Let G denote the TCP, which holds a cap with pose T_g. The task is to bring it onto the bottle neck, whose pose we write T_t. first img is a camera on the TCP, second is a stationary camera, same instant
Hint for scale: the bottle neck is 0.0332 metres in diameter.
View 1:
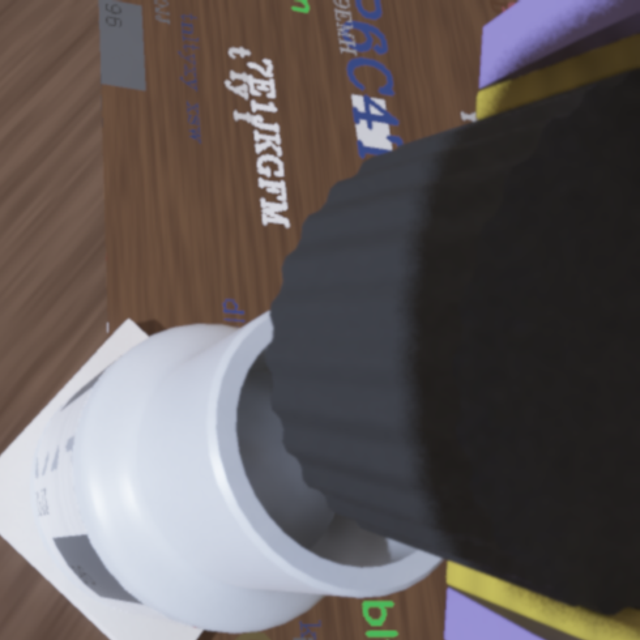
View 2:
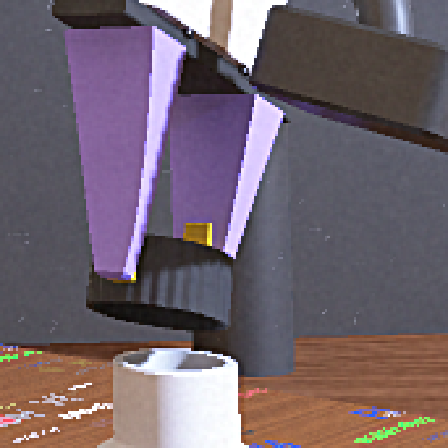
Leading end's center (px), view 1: (435, 345)
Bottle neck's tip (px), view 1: (348, 439)
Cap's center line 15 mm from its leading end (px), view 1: (620, 349)
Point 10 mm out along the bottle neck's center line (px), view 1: (422, 421)
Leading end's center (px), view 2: (156, 316)
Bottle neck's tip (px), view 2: (174, 360)
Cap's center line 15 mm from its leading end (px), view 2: (162, 259)
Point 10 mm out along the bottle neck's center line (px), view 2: (173, 322)
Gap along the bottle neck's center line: 12.2 mm
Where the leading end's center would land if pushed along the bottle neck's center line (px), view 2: (157, 363)
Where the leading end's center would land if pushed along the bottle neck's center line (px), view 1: (345, 378)

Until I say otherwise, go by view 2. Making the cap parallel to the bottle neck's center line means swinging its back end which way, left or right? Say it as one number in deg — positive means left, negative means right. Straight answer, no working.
7

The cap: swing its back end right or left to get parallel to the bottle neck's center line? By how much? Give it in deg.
Left, 7°

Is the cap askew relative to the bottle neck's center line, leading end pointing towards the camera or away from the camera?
Towards

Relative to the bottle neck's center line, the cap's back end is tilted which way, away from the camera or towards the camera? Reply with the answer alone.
Away

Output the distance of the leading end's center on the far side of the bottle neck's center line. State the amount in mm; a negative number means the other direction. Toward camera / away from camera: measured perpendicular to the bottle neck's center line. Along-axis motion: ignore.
-5.4

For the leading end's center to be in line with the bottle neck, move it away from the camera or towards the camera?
Away
